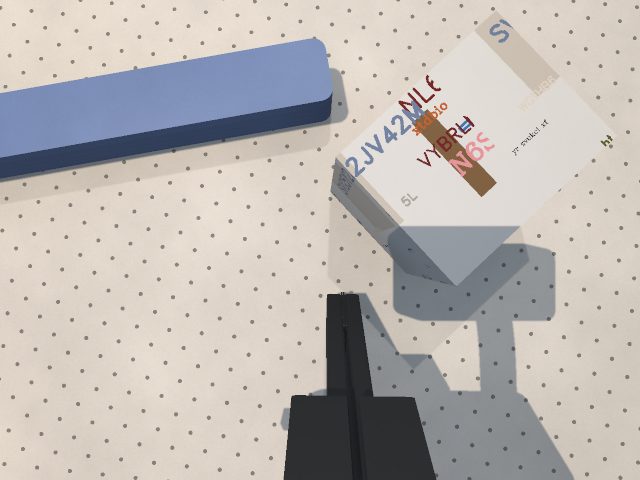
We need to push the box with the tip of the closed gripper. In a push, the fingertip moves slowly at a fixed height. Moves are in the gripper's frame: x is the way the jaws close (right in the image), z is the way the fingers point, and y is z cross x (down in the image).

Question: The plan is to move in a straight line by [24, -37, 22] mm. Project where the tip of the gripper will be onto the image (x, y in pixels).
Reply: [394, 217]

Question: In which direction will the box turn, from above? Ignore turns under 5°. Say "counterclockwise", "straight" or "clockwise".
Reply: straight
